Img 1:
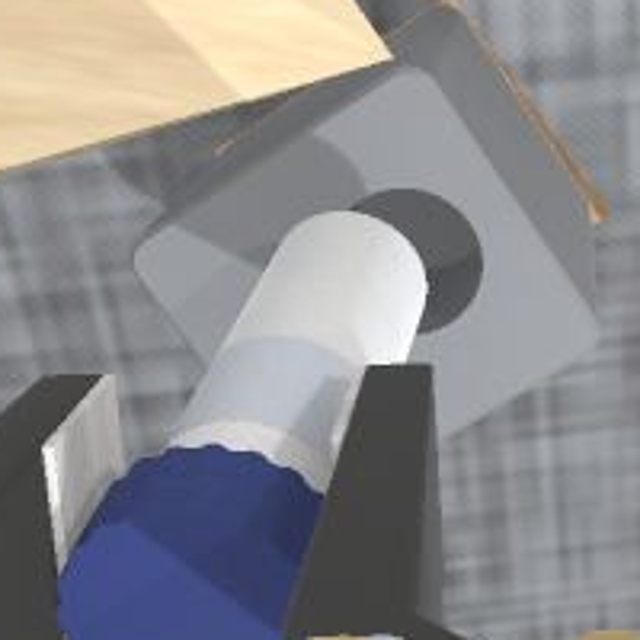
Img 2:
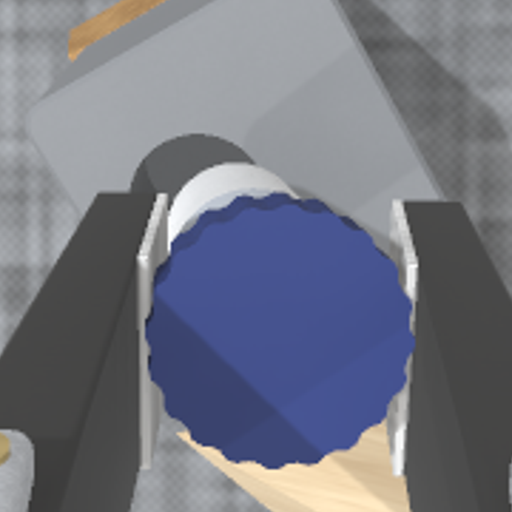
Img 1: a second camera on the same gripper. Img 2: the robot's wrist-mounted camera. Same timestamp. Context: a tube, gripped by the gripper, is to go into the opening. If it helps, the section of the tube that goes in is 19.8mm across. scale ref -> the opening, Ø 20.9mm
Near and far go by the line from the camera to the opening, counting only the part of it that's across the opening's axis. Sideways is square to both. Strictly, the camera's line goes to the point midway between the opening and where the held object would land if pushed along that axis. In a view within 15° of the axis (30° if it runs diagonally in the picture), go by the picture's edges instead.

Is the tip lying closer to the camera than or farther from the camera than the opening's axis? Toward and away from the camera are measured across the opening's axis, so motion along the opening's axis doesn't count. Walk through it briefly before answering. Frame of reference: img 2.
Img 2: tip at (235, 231), opening at (198, 201)
Img 1: tip at (351, 278), opening at (405, 263)
Let g be the gap along the axis, d the offset away from img 2's camera, and s the offset to the right in img 2
s ≈ 5.9 mm
In img 2 it looks 3.4 mm out along the axis: 0.27 g + 0.96 d - 0.06 s = 3.4
In img 1 it looks 4.0 mm out along the axis: 0.34 g - 0.9 d + 0.27 s = 4.0
Solving: g = 10.0 mm, d = 1.1 mm
Answer: farther
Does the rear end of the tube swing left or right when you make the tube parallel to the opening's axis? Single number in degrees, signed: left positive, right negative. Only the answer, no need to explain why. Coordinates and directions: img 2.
4
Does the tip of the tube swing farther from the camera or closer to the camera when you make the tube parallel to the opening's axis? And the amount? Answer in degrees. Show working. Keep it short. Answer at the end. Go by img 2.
Tip at (235, 231)
50 mm back along its center line: (267, 306)
If it were straight, that would be at (229, 373)
The difference has a component of 68.1 px closer to the camera
At about 9.06 px/mm, that's 68.1 / 9.06 = 7.5 mm
Its rear end leans asin(7.5 / 50) = 9° that way, so its tip points farther from the camera
Answer: closer, 9 degrees
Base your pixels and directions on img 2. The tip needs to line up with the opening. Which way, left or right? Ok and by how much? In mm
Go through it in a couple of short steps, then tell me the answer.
Tip at (235, 231), opening at (198, 201)
Gap along the axis ≈ 9.9 mm
Pushed straight in, it lands at (236, 211)
Its miss has a component of 38.9 px right
Scale that way ≈ 6.64 px/mm
Offset = 38.9 / 6.64 = 5.9 mm
Answer: left, 5.9 mm
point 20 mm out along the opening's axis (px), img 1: (387, 316)
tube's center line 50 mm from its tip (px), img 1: (240, 525)
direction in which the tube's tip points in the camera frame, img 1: [0.13, -0.43, 0.89]
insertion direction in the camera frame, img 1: [0.07, -0.29, 0.95]
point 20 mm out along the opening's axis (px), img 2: (192, 241)
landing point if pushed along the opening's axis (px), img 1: (362, 253)
